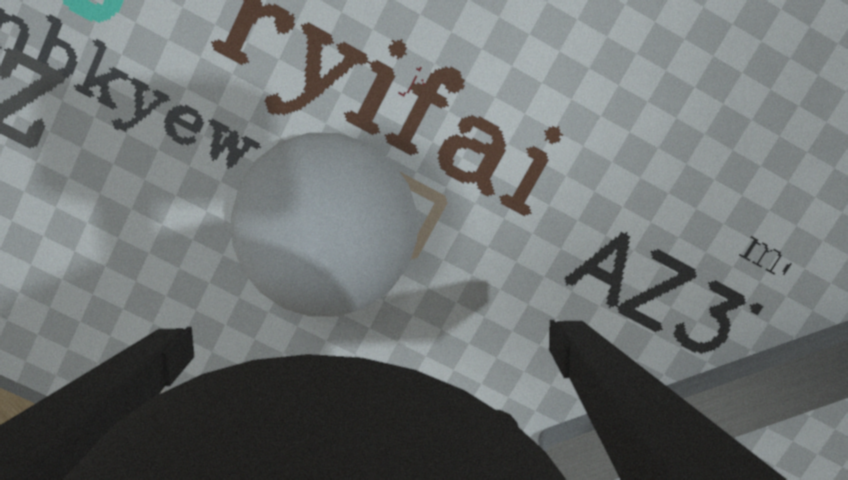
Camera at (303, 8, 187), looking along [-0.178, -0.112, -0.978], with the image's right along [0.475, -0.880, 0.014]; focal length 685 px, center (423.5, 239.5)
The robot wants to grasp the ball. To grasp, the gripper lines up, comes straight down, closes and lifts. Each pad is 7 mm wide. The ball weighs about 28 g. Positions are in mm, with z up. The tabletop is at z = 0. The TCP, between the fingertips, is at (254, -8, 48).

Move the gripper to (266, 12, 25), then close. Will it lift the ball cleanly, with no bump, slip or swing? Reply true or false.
true
